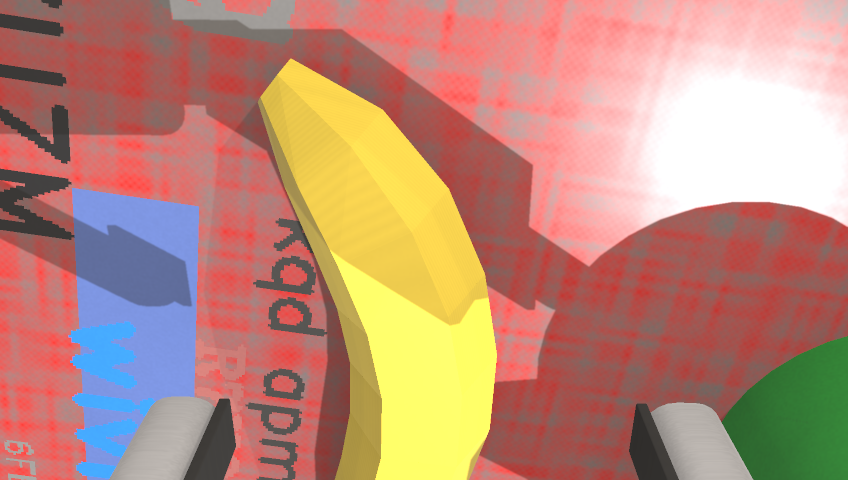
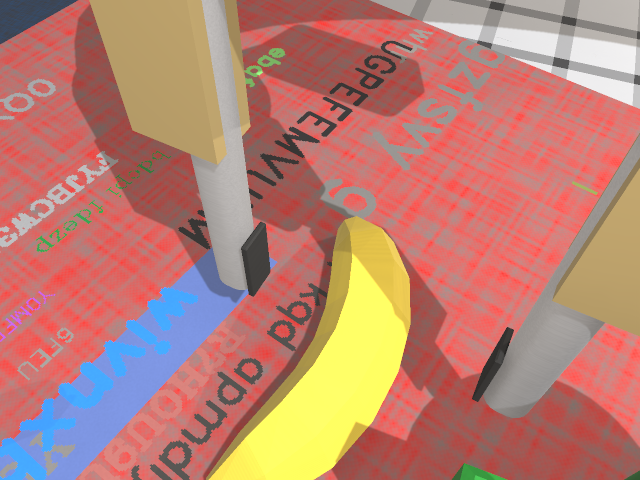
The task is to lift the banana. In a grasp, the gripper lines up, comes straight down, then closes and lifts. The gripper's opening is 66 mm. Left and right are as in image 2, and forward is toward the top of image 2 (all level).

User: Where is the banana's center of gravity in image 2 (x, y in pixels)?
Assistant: (340, 350)
